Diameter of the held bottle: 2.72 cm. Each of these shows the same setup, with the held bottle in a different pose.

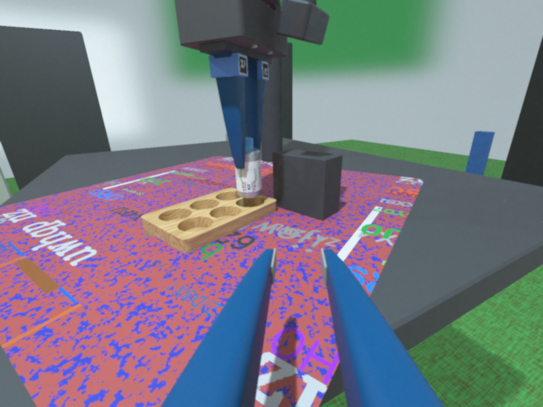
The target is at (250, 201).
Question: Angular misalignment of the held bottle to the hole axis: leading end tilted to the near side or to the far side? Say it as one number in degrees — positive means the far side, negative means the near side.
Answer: 0.0
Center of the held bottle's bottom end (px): (249, 194)

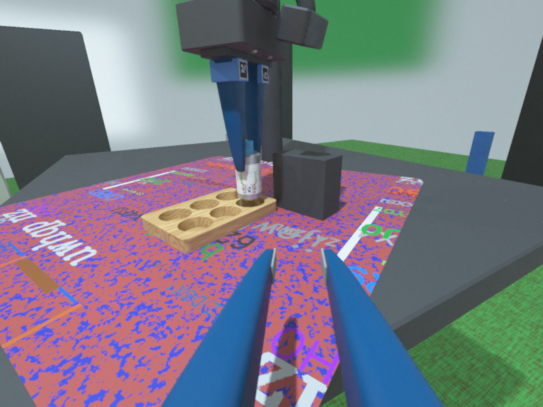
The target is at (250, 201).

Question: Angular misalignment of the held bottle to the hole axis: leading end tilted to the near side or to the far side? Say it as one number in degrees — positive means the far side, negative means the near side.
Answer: 0.0
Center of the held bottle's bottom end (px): (250, 196)

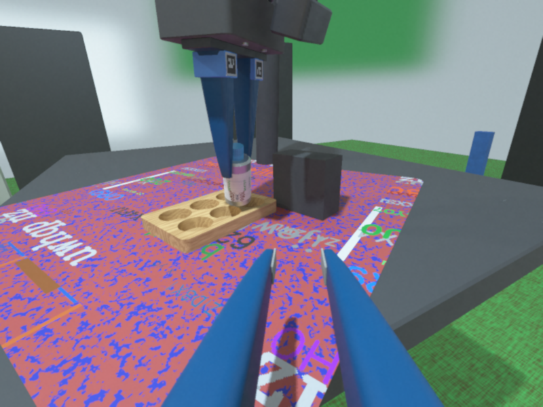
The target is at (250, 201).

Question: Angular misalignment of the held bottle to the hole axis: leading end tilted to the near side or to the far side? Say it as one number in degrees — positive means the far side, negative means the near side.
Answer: 16.6
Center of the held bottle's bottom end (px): (238, 199)

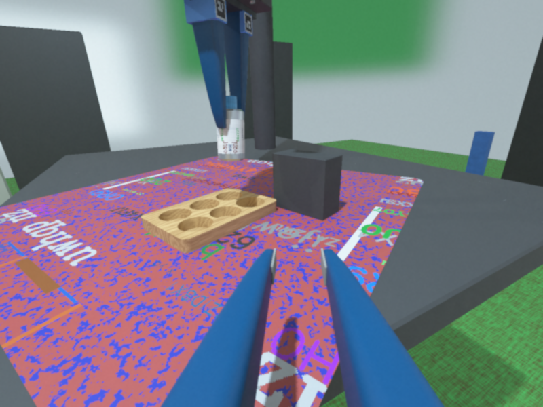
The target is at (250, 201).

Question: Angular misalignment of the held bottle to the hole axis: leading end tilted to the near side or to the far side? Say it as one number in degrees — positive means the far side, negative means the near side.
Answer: -6.1
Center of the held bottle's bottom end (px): (231, 160)

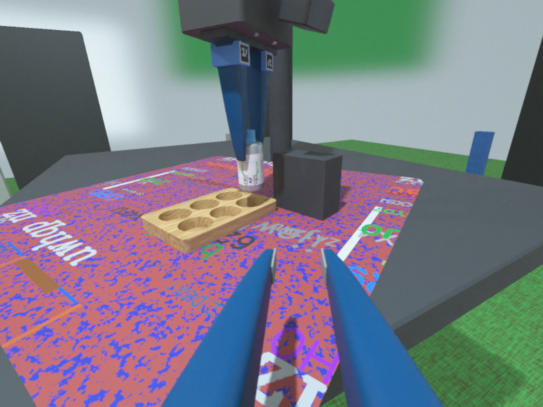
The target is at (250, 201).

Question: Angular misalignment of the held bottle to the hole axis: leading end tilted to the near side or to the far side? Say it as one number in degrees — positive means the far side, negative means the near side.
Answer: 0.8
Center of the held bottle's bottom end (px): (252, 188)

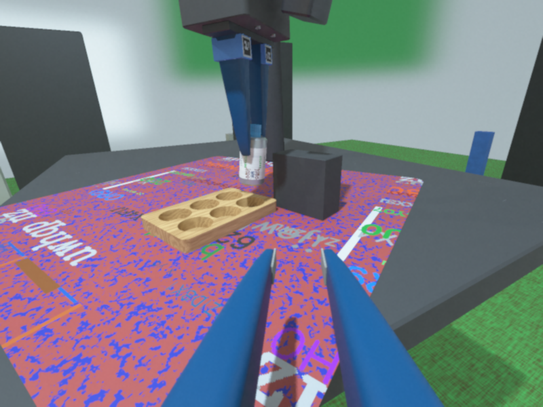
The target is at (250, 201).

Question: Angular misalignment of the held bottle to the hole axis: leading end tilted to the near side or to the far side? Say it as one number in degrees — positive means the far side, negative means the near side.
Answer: -0.9
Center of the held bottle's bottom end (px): (251, 183)

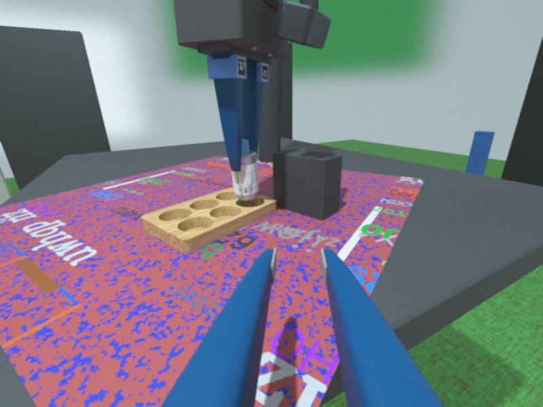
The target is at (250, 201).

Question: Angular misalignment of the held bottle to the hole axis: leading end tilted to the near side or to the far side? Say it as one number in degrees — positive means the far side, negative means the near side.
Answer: 4.0
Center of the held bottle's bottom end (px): (247, 196)

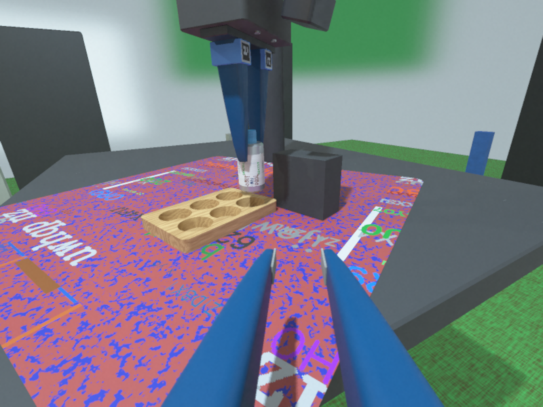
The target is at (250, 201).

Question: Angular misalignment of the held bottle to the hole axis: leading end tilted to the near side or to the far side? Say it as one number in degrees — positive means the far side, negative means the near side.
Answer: 0.9
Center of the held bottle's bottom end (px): (252, 189)
